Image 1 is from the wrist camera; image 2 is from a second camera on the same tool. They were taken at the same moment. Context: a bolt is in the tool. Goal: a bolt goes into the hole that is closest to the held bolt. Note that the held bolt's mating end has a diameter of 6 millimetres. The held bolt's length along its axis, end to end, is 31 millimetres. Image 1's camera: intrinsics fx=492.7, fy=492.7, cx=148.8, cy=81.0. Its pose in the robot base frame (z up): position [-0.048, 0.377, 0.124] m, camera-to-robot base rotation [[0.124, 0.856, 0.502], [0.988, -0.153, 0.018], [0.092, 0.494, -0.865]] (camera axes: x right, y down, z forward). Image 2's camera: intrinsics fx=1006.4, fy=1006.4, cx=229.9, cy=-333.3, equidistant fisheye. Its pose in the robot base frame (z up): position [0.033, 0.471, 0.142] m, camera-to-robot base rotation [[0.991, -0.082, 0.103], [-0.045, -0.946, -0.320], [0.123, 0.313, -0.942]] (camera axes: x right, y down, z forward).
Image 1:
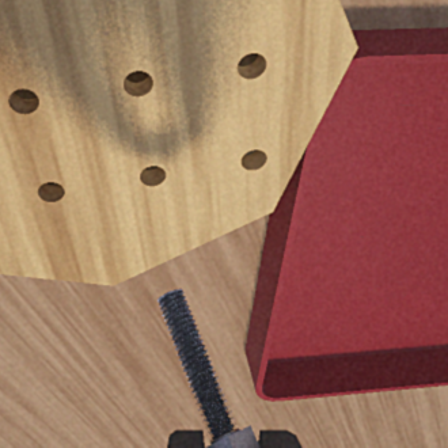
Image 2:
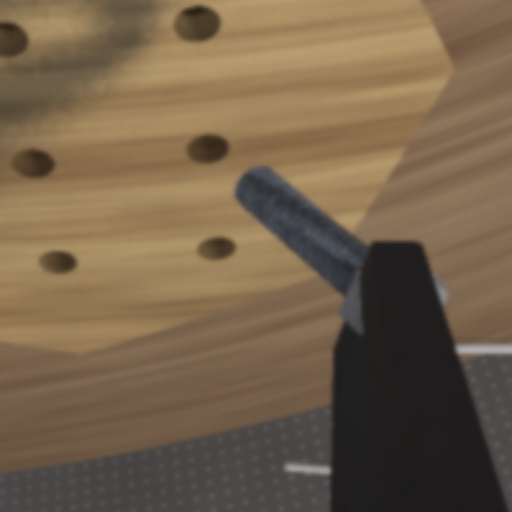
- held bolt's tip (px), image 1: (169, 294)
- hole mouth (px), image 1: (153, 176)
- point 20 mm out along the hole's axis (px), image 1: (161, 234)
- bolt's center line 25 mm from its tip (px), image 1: (223, 432)
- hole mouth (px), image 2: (197, 24)
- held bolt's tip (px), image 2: (254, 185)
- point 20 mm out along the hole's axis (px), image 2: (212, 116)
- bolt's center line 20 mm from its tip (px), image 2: (349, 265)
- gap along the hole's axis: 0.033 m
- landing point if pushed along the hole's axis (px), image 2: (222, 22)
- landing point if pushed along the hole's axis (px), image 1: (153, 186)

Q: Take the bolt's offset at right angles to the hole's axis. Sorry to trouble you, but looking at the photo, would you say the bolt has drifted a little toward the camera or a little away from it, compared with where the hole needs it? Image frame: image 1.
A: away

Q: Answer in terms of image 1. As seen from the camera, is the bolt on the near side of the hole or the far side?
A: far

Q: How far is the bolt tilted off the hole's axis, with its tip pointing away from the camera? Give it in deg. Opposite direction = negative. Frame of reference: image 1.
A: -23

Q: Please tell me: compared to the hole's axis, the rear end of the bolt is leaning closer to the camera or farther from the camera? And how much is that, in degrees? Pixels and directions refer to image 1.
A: farther, 23°

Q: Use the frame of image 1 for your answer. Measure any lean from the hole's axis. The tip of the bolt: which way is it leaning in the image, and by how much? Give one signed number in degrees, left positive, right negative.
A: 14°

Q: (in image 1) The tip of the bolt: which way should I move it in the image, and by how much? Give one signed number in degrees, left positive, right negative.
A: -14°

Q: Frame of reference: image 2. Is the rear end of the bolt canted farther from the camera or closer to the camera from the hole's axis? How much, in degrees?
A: closer, 13°
